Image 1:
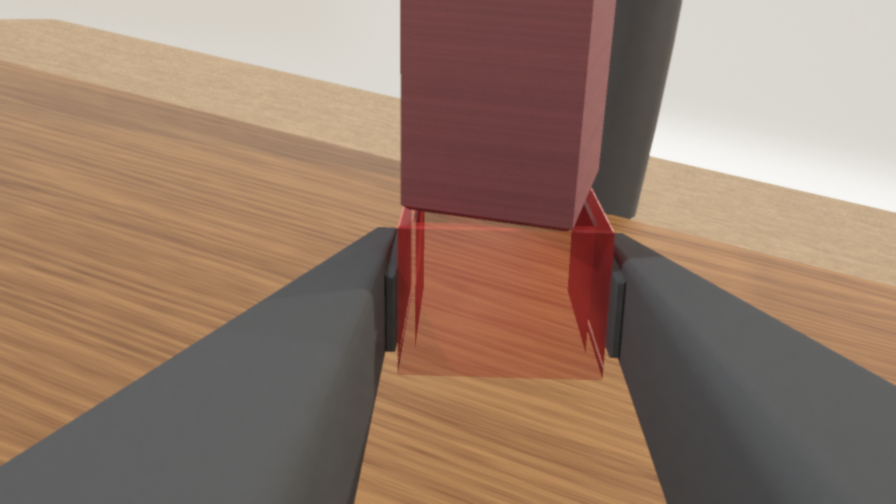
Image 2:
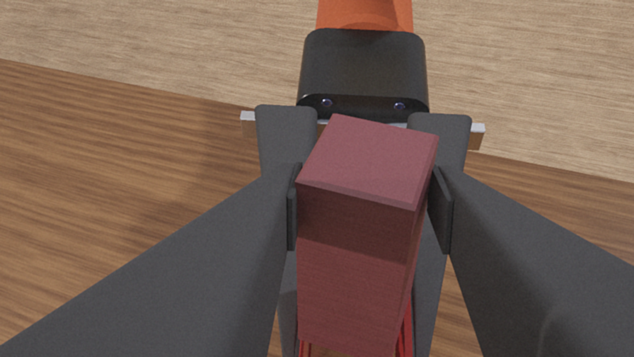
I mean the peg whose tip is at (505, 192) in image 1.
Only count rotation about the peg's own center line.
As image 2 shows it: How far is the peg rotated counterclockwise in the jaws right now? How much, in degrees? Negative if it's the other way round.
-17
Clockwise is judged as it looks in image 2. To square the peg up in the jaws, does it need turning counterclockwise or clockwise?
counterclockwise
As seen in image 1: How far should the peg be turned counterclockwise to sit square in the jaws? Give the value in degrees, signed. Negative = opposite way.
17
